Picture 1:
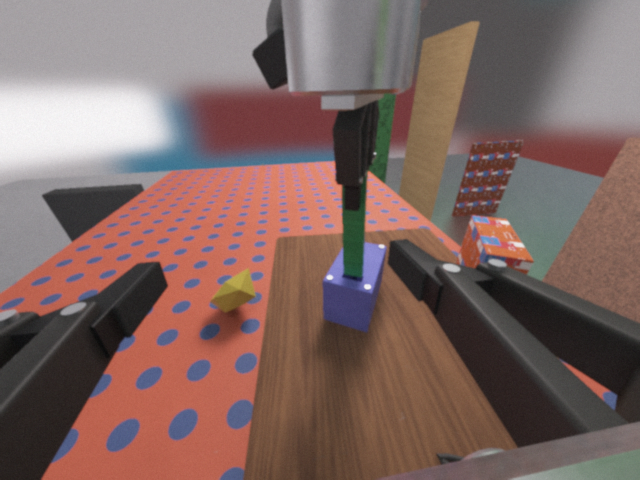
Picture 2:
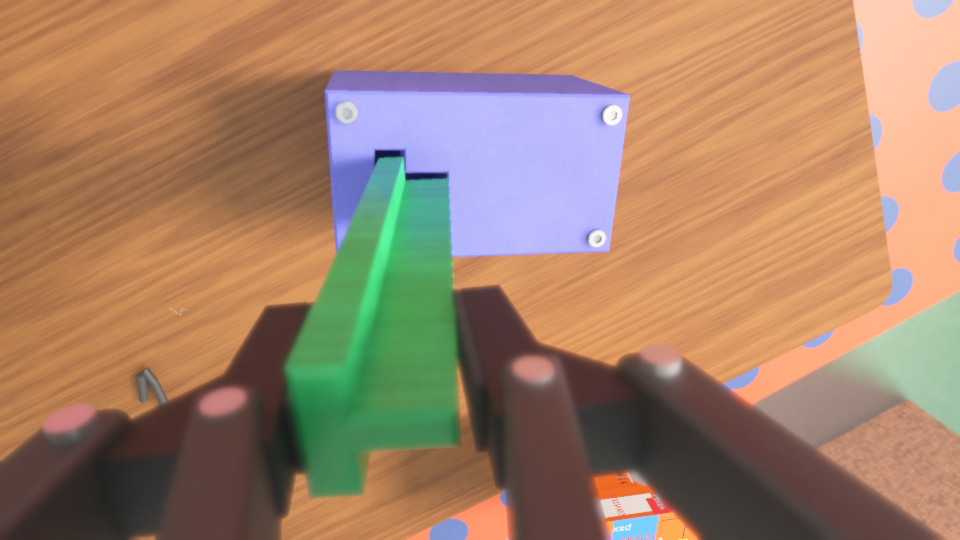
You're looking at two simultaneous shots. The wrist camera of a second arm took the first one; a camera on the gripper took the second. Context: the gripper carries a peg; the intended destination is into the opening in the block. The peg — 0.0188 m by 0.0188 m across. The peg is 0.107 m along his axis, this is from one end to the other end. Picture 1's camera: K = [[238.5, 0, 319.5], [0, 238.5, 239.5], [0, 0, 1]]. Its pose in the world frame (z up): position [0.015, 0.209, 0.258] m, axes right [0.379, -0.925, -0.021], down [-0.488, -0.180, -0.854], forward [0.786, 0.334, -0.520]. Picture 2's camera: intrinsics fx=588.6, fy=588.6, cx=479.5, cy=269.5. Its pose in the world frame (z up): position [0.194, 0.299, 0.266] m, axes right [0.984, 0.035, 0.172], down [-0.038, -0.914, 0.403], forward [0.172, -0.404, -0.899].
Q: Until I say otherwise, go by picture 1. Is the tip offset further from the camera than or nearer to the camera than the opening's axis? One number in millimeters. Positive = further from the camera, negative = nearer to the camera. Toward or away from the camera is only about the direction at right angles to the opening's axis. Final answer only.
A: 1

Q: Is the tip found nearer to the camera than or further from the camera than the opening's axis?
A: further

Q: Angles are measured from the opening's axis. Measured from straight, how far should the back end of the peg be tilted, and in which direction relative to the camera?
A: 6°, away from the camera

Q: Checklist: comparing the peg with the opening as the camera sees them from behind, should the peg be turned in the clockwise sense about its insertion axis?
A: Yes

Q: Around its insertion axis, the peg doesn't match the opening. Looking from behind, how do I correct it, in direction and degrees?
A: Clockwise by 4°
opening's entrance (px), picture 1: (354, 273)
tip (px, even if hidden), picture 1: (354, 270)
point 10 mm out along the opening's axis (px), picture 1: (354, 265)
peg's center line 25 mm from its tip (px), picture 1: (354, 251)
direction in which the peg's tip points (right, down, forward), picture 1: [0.08, 0.80, 0.60]
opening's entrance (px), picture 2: (411, 185)
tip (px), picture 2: (416, 188)
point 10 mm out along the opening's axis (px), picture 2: (414, 195)
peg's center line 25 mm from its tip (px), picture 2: (411, 216)
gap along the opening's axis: 3 mm
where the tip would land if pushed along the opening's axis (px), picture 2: (415, 185)
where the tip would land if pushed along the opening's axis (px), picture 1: (354, 272)

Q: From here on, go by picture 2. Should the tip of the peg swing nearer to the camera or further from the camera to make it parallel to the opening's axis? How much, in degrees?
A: nearer, 2°

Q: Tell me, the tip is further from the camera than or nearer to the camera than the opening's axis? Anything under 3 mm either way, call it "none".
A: none
